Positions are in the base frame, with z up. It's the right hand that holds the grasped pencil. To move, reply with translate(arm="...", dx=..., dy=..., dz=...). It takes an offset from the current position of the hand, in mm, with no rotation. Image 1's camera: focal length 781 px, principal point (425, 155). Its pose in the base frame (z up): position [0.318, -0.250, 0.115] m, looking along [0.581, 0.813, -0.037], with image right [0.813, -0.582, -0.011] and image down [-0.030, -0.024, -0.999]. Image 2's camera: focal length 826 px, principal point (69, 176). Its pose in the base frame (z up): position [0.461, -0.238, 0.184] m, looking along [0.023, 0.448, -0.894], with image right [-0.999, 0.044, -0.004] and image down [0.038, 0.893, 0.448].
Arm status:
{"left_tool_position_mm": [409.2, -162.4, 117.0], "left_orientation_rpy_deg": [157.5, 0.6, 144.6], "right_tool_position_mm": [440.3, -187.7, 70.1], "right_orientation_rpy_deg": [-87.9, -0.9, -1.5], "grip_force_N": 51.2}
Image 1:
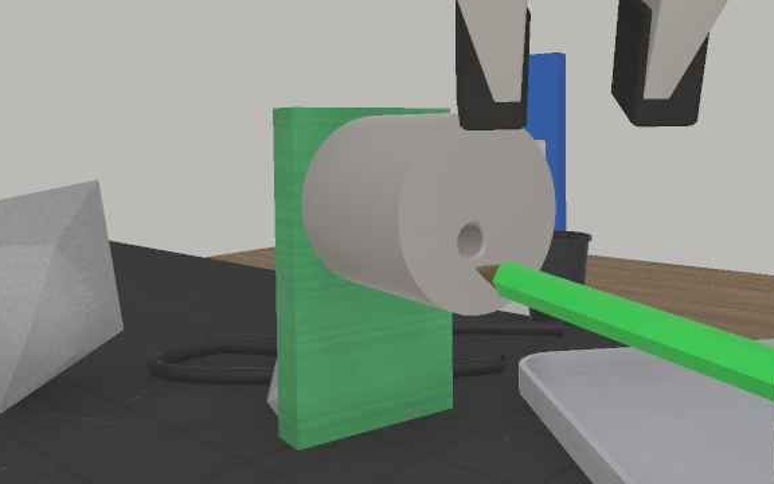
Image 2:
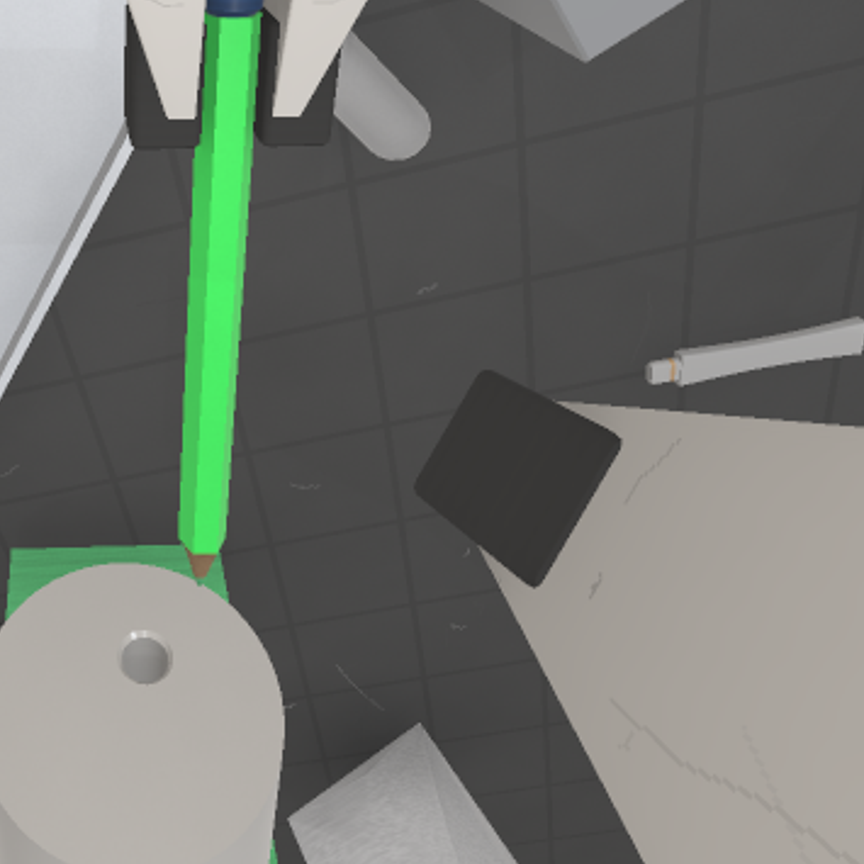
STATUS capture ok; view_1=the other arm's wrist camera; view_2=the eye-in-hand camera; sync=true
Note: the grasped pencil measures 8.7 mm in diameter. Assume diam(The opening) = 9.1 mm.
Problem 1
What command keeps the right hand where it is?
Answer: translate(arm="right", dx=0.0, dy=0.0, dz=0.0)

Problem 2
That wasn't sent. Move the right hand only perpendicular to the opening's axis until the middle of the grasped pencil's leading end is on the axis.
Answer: translate(arm="right", dx=10.6, dy=0.0, dz=4.2)

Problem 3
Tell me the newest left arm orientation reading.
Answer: [157.5, 0.6, 144.6]
